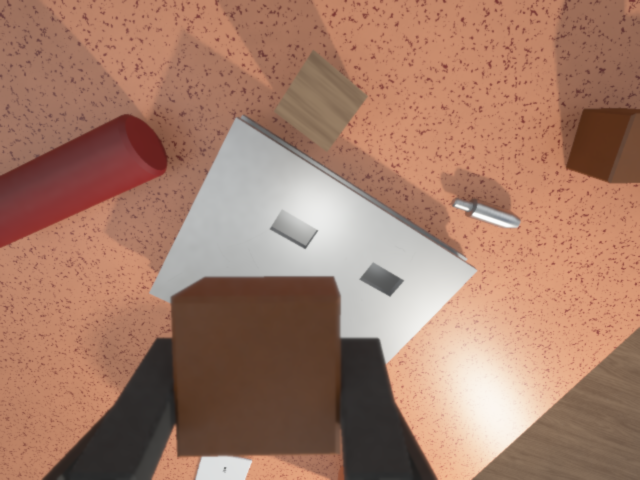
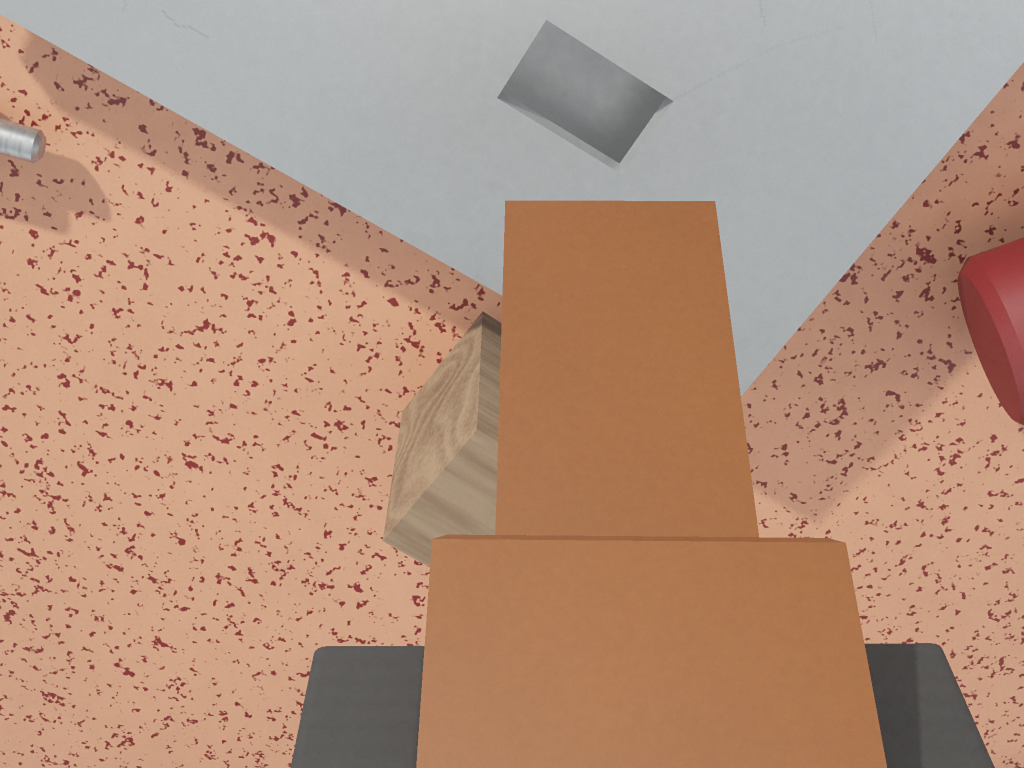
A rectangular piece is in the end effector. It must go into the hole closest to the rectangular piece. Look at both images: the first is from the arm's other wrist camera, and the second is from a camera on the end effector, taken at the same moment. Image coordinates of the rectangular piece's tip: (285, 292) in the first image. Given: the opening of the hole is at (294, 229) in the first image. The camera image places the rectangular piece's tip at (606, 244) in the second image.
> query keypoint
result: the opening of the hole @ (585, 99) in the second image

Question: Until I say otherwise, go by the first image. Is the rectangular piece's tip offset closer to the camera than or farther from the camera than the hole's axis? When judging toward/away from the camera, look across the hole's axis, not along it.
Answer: Farther
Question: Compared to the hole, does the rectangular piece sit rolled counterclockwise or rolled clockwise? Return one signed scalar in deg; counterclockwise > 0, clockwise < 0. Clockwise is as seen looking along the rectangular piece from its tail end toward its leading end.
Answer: 32.4
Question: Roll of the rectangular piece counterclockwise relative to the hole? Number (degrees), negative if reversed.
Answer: 32.4
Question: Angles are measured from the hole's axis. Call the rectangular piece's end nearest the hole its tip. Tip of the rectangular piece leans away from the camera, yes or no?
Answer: Yes
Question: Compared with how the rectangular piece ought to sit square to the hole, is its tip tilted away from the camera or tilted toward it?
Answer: Away from the camera
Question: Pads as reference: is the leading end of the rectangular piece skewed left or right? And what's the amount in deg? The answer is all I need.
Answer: 1.1 deg left
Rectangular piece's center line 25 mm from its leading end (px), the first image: (279, 312)
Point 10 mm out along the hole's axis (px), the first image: (292, 237)
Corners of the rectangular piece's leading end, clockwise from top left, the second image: (505, 200), (715, 201), (701, 285), (506, 284)
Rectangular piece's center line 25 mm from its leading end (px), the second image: (615, 433)
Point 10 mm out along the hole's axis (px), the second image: (589, 121)
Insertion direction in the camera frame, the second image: [0.00, -0.51, 0.86]
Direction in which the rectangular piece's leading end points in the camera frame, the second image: [0.02, -0.78, 0.63]
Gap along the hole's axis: 55.6 mm
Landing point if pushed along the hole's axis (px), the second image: (581, 89)
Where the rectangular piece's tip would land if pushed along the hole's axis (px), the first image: (295, 232)
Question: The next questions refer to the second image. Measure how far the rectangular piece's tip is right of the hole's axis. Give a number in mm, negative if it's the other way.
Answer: -0.3
